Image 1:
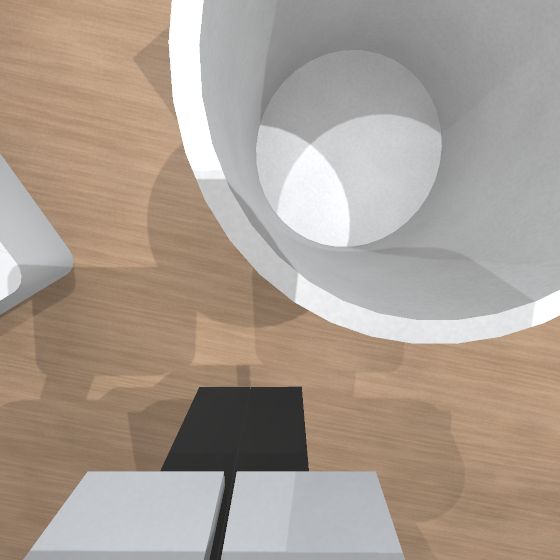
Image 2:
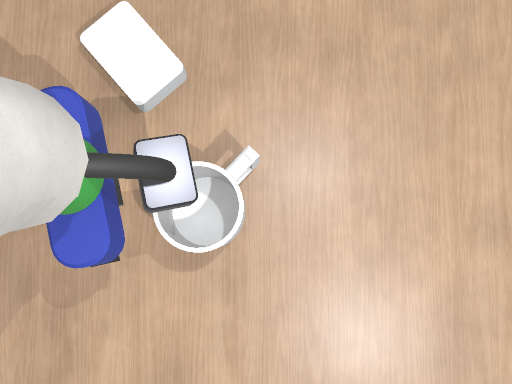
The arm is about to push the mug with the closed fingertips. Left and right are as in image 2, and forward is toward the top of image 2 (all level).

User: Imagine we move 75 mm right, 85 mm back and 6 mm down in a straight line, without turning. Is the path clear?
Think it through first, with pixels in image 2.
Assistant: Path of the gripper's tip: (113, 190) to (204, 294)
Height above the table: 42 mm to 36 mm
After 52 mm, a finger hits the mug at (154, 212).
Answer: No.
